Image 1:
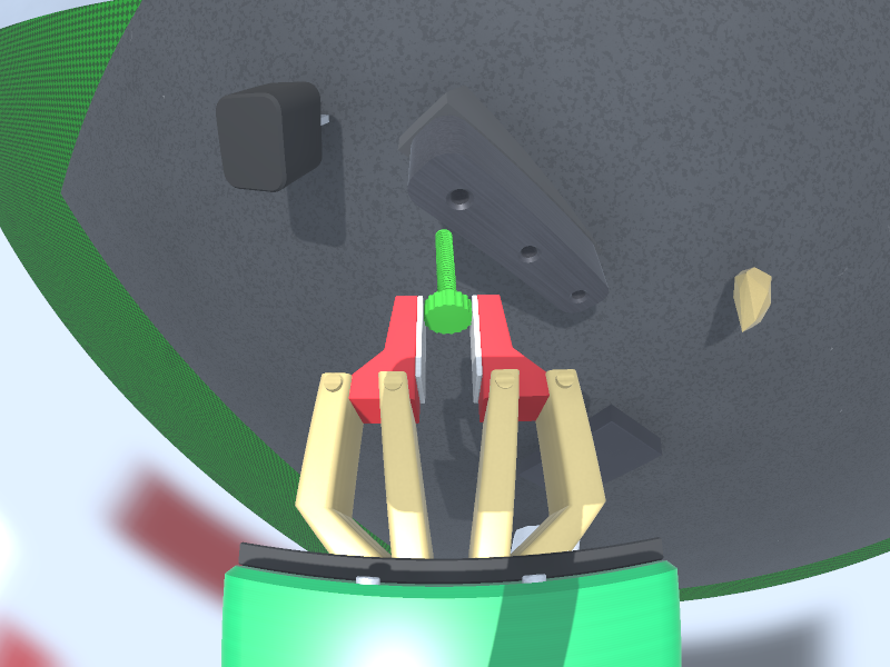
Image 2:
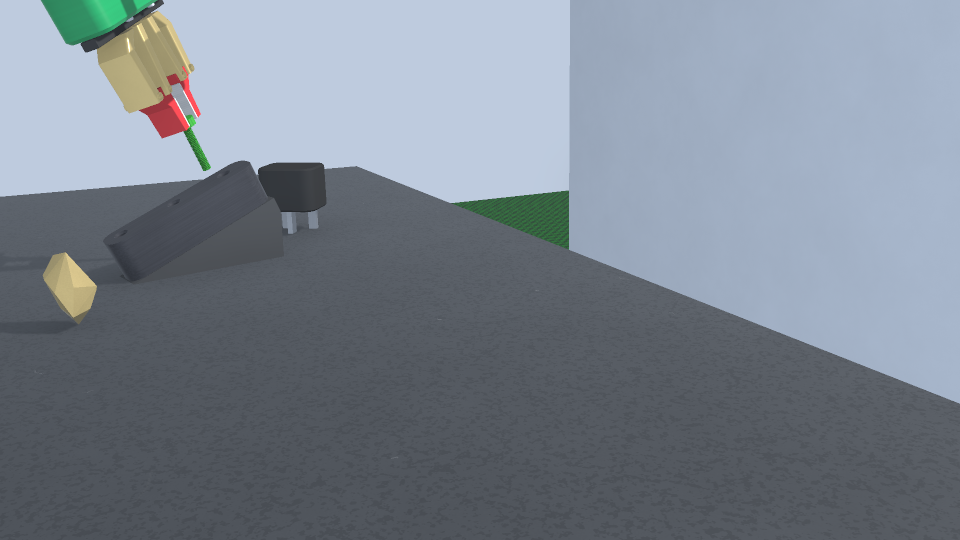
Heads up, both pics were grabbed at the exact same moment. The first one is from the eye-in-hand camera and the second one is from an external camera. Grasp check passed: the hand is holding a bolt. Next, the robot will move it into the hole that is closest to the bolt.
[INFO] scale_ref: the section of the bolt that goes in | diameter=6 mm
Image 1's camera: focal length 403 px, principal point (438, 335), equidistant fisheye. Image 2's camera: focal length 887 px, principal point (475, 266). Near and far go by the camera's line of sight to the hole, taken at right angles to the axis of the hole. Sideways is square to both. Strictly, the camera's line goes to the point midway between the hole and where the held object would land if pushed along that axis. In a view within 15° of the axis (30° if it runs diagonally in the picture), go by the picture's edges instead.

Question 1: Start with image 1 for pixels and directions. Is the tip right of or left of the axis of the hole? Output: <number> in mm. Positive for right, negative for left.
-6.2
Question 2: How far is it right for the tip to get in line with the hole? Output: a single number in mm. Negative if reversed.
6.2
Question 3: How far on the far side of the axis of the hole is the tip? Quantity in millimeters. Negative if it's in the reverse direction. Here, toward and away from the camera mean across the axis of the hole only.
12.0
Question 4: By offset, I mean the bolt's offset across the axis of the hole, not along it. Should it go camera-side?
Yes.
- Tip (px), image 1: (443, 235)
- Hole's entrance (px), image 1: (460, 199)
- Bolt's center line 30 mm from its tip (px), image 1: (447, 301)
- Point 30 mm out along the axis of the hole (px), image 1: (464, 263)
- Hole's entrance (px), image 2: (223, 173)
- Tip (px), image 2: (207, 169)
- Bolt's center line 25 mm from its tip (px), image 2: (190, 135)
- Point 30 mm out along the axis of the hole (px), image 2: (202, 133)
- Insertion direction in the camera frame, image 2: [0.32, 0.82, 0.47]
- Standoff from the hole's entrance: 4.7 mm
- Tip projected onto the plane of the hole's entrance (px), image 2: (210, 175)
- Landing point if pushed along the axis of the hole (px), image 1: (443, 226)
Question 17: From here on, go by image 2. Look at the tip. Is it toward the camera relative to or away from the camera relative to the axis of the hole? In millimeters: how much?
Away, 10.7 mm
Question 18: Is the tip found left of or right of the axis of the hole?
Left
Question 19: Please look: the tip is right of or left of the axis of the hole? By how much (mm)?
Left, 8.2 mm
